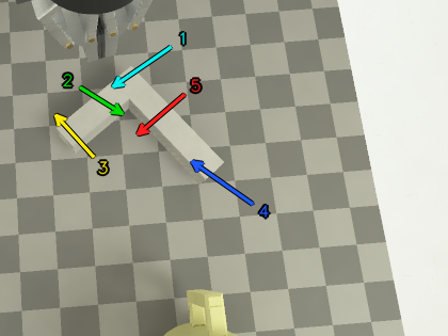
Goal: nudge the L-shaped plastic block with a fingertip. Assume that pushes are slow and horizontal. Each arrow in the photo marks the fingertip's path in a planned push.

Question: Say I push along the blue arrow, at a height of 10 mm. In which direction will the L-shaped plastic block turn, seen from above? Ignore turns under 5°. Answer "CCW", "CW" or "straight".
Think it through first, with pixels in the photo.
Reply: The push goes from (252, 203) to (192, 162).
In the photo, it goes mostly left.
The center of mass is at (139, 122).
The push's line passes through the center of mass.
Pushing left, through the center of mass, slides it with almost no turn.
Answer: straight
